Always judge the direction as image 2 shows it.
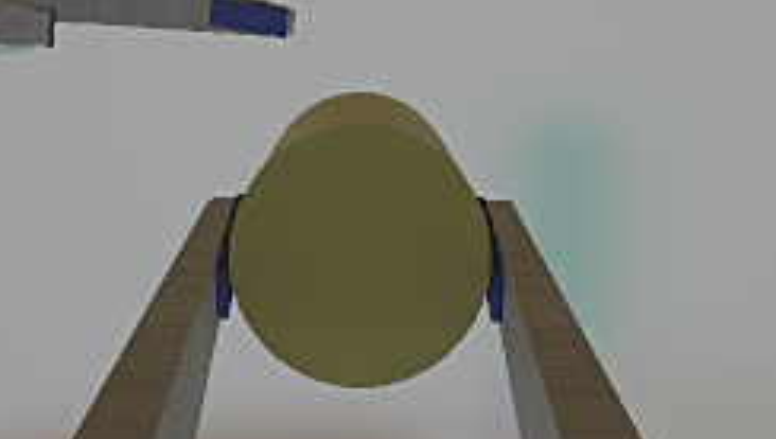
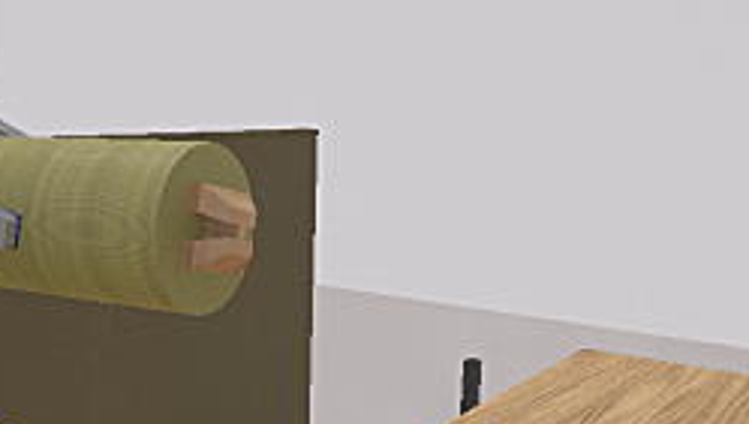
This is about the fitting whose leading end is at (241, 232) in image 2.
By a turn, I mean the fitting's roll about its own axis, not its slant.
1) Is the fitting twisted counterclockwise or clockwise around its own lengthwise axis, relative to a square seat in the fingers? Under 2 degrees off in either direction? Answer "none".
Clockwise
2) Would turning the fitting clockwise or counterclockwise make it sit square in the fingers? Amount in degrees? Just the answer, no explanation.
Counterclockwise, 12 degrees
